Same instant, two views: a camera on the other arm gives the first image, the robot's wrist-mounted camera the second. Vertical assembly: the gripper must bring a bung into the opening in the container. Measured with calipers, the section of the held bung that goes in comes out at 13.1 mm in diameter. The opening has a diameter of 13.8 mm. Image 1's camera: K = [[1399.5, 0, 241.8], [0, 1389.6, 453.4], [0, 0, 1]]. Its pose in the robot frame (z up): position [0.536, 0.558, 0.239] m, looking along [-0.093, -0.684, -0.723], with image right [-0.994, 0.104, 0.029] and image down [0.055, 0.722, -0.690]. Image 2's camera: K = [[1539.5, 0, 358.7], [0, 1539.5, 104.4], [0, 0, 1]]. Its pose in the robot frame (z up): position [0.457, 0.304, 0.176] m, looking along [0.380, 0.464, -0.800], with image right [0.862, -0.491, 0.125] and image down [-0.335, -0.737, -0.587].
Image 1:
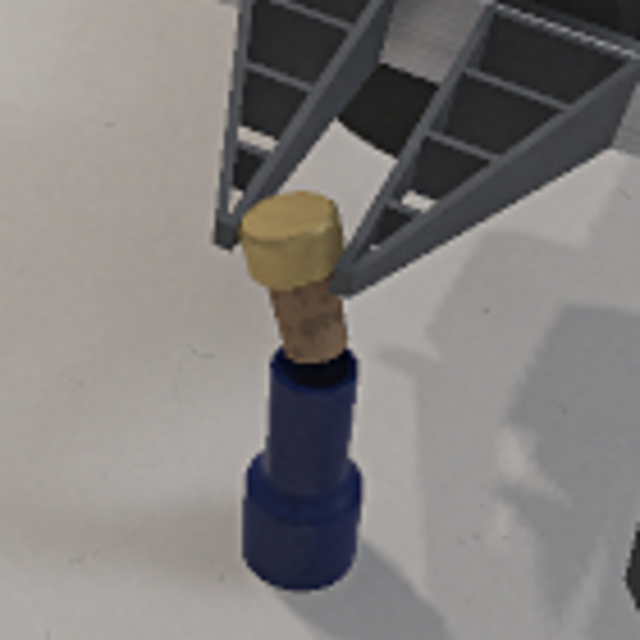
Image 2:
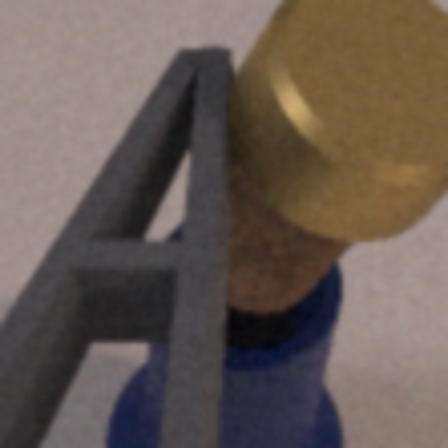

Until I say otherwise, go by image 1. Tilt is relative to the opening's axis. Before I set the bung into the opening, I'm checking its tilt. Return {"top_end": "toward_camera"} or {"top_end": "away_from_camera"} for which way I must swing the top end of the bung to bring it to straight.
{"top_end": "toward_camera"}
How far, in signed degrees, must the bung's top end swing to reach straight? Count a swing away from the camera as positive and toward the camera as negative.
-6.7°
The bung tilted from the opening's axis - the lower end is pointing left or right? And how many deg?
Right, 15.1°
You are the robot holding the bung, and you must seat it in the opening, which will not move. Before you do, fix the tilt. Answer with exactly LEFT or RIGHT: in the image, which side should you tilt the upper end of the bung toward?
RIGHT
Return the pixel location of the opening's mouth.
(315, 364)
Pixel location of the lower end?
(316, 344)
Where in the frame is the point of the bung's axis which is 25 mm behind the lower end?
(290, 232)
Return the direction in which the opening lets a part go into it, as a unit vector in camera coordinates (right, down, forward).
[-0.03, 0.69, 0.72]
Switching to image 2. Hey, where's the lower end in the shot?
(251, 246)
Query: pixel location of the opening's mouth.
(247, 280)
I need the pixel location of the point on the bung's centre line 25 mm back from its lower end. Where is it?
(369, 94)
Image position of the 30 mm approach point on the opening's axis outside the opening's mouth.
(275, 78)
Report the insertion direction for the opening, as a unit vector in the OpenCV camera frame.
[-0.12, 0.59, 0.80]
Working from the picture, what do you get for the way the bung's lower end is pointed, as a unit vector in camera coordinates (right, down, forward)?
[-0.40, 0.52, 0.75]
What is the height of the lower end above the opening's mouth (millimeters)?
5.4 mm
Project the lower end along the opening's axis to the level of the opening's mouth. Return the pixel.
(247, 278)
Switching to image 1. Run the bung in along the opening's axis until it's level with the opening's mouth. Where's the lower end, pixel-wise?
(314, 365)
